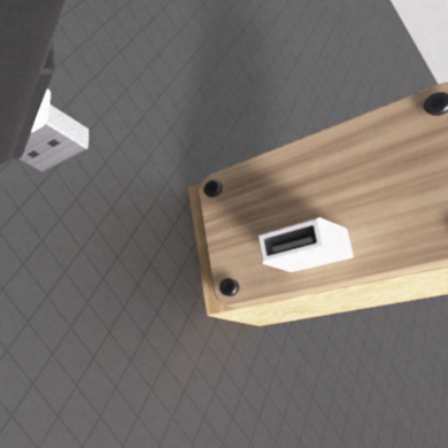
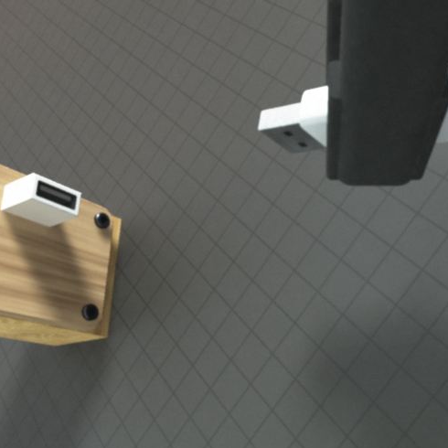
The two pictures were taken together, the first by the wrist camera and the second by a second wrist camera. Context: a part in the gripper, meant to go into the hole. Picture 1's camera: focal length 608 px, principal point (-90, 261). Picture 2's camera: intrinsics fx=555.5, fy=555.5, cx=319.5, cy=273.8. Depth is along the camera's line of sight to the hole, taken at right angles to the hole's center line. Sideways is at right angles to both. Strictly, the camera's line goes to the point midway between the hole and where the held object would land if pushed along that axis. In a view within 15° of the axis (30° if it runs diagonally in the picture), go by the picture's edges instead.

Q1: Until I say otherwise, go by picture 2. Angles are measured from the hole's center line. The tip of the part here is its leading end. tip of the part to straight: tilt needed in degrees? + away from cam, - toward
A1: -7°
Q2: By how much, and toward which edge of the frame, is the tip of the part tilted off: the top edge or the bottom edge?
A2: 8° toward the top edge
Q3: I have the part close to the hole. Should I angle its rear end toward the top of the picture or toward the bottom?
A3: Top
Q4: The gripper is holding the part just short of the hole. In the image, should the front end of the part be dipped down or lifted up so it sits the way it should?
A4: down
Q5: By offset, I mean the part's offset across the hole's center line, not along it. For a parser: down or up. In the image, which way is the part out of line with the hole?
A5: down
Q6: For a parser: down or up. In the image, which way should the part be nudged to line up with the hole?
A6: up
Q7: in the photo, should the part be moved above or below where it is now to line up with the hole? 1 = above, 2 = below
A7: 1
